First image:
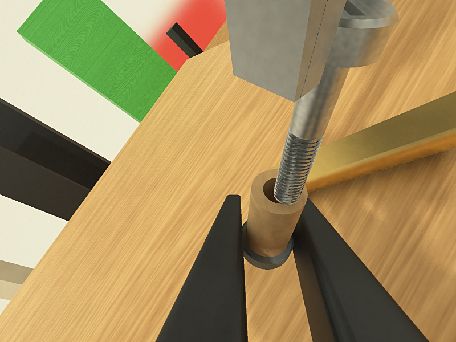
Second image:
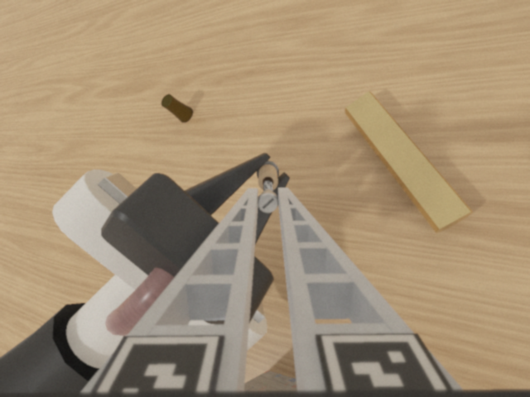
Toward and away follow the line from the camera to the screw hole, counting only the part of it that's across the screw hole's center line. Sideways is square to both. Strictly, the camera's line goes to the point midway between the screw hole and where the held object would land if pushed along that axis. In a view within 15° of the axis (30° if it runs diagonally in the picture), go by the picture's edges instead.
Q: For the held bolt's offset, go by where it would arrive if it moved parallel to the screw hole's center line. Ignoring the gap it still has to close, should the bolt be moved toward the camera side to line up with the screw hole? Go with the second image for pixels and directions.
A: Yes
